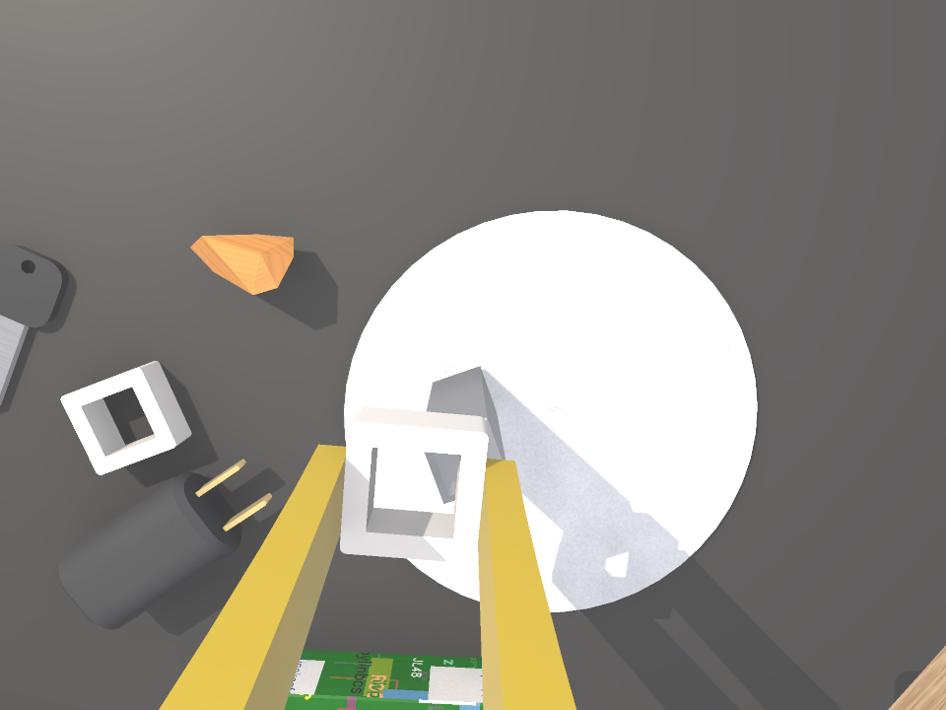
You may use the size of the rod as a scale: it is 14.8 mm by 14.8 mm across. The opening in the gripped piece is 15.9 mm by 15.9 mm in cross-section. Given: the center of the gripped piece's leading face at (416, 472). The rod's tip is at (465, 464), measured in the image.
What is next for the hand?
Twist the gripped piece 25° counterclockwise, as seen from its tail end. Shift the gripped piece 0.0095 m right. Then slide it straight on.
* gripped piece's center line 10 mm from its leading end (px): (413, 490)
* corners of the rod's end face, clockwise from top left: (431, 449), (481, 432), (498, 479), (449, 496)
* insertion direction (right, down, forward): [-0.01, -0.17, 0.99]
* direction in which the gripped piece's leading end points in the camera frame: [-0.03, -0.16, 0.99]
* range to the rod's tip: 14.1 cm
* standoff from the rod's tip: 0.0066 m
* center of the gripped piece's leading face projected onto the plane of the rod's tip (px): (419, 461)
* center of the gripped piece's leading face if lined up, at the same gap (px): (465, 475)
